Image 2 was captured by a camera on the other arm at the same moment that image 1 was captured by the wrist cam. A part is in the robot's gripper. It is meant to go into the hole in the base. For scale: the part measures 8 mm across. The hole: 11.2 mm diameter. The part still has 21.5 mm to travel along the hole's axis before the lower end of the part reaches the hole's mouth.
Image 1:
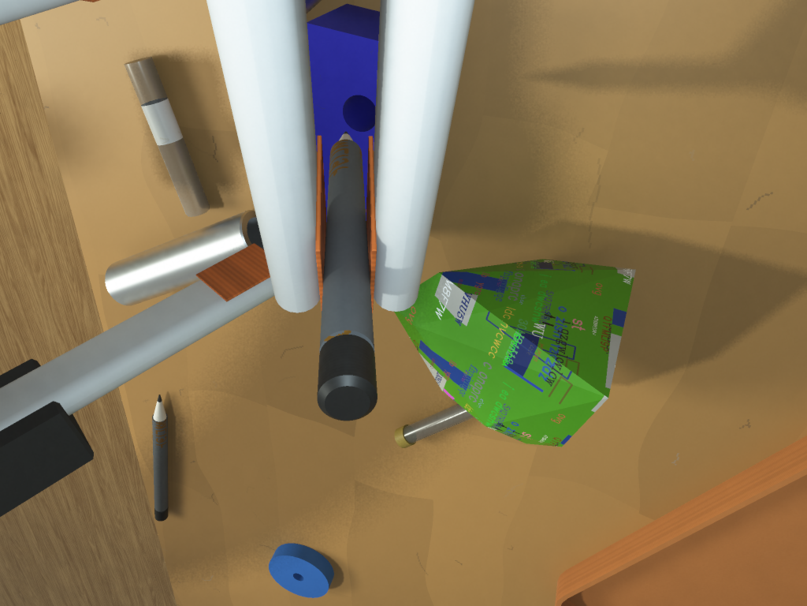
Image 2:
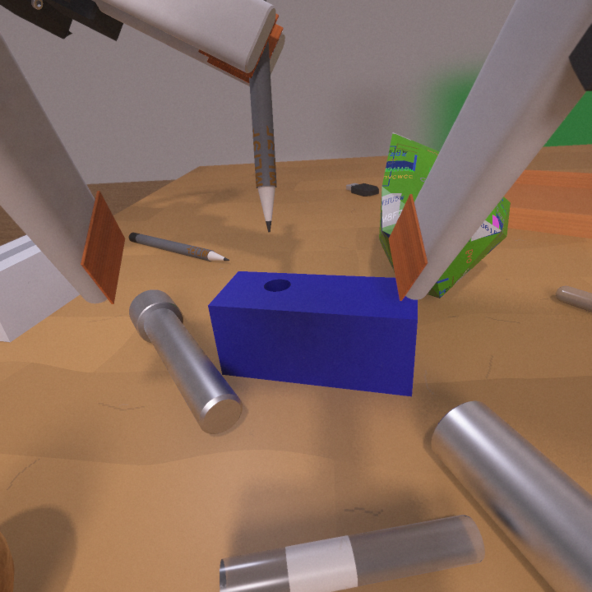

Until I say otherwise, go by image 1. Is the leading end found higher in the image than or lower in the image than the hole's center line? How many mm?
Higher, 2 mm
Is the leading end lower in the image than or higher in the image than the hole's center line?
Higher
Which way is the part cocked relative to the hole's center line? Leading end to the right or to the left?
Left
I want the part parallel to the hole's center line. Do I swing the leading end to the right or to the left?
Right
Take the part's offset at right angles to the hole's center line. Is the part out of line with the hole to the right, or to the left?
right
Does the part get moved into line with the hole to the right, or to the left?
left
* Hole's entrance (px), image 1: (359, 113)
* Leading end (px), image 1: (345, 132)
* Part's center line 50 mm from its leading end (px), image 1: (346, 210)
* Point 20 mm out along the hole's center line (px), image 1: (335, 135)
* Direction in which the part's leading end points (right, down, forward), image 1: [-0.08, -0.54, 0.84]
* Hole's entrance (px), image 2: (277, 285)
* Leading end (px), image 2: (269, 232)
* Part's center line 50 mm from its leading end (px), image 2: (261, 97)
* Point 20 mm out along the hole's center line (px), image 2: (272, 239)
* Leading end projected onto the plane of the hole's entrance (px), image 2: (274, 281)
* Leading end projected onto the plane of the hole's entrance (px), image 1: (371, 109)
